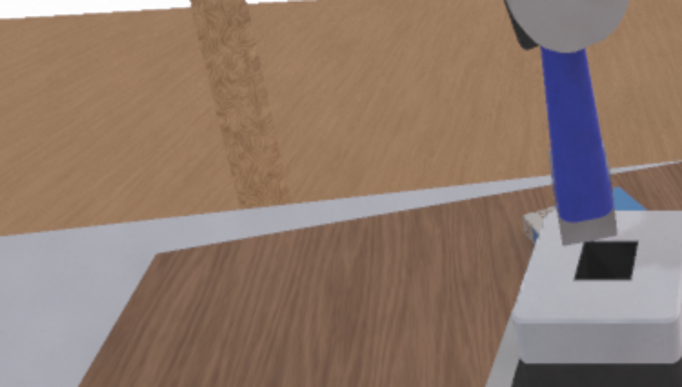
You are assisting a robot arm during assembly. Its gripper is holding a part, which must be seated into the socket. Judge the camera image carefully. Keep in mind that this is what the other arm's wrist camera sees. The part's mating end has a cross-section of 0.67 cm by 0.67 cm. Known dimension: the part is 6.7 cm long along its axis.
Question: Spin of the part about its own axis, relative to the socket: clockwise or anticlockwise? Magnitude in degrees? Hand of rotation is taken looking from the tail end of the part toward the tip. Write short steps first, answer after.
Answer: Across its tip, its midline runs from [560, 229] to [614, 219]
Matched to the socket, that would run from [561, 224] to [614, 224]
So it's rolled about 16° anticlockwise
=> anticlockwise, 16°
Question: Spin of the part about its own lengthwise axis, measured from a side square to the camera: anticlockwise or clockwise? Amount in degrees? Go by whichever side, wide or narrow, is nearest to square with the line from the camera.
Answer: anticlockwise, 1°
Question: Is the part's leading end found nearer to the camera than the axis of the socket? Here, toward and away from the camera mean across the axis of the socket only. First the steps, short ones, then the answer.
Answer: Tip at [587, 224], socket at [606, 260]
Gap along the axis ≈ 9.2 mm
Pushed straight in, it lands at [595, 277]
Its miss has a component of 14.9 px nearer to the camera
Scale that way ≈ 5.32 px/mm
Offset = 14.9 / 5.32 = 2.8 mm
=> yes
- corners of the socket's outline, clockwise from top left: [583, 240], [638, 240], [631, 281], [573, 281]
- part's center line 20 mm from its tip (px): [568, 88]
